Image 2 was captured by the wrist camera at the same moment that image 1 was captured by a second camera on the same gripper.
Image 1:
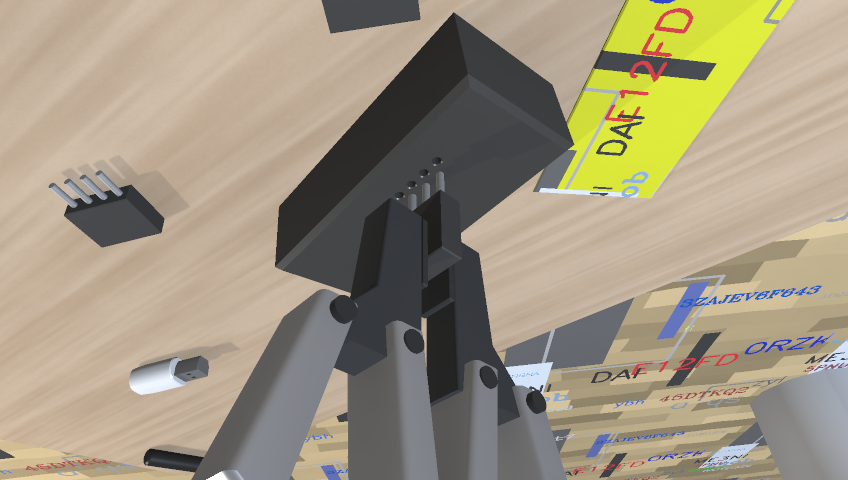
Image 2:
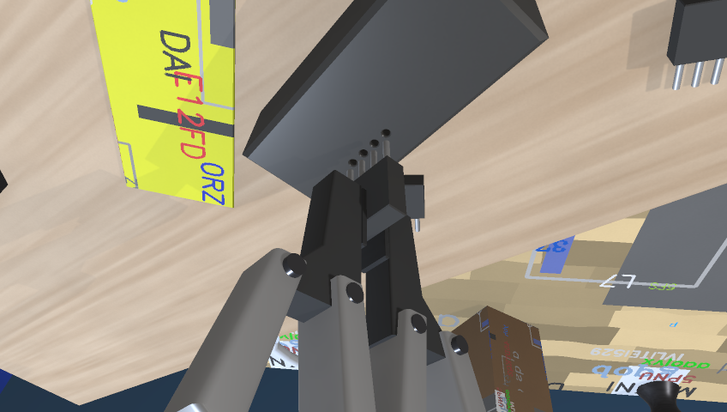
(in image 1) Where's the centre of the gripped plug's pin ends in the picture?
(419, 191)
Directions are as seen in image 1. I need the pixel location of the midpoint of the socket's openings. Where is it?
(417, 179)
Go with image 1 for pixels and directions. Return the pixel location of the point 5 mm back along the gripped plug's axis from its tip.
(419, 205)
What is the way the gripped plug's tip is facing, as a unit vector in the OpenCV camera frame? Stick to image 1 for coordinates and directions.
[0.00, -0.75, 0.66]
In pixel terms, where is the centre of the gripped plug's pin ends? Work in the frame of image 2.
(367, 157)
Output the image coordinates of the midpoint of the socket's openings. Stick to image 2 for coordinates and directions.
(369, 148)
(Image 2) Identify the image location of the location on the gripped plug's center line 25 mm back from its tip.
(368, 224)
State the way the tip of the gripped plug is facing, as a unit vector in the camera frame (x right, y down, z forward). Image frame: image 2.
[0.00, -0.75, 0.66]
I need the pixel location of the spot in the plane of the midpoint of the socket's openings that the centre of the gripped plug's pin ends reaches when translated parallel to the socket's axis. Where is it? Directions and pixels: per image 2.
(369, 148)
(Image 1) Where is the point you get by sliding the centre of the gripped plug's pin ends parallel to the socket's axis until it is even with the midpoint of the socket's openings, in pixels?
(417, 179)
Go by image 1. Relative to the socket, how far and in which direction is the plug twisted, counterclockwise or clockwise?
It's twisted 3° clockwise.
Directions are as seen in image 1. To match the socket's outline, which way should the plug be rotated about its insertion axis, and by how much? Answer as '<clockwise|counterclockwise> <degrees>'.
counterclockwise 3
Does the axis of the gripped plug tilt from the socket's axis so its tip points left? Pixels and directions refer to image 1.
No
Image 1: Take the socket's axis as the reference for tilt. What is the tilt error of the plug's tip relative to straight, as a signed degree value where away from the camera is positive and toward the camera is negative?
+5°
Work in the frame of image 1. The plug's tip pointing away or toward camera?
away
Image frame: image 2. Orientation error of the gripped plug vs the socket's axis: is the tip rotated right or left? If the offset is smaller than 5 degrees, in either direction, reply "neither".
Left
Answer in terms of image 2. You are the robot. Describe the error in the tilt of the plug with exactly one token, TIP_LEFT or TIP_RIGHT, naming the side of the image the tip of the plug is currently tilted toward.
TIP_LEFT
